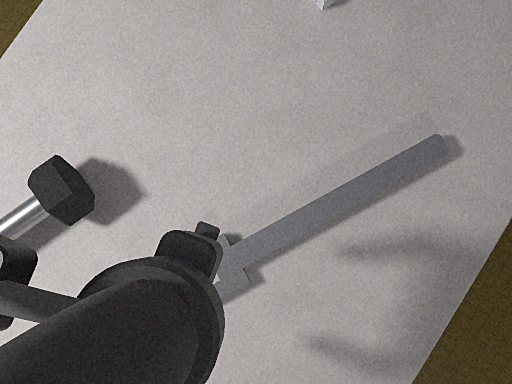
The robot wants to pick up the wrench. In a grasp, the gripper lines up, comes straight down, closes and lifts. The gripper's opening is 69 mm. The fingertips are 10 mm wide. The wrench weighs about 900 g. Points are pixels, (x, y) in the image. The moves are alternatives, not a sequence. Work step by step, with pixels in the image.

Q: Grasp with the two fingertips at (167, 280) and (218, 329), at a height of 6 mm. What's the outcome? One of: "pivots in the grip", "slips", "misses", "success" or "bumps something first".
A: Way in: clear.
The fingers overlap it by 8 mm from their tips.
They meet a corner or a slope.
That's too steep for friction to hold.
Answer: slips

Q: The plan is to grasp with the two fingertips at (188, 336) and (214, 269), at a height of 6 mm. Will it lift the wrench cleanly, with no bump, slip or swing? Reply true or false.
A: Way in: a finger hits the wrench at (219, 270).
Answer: false
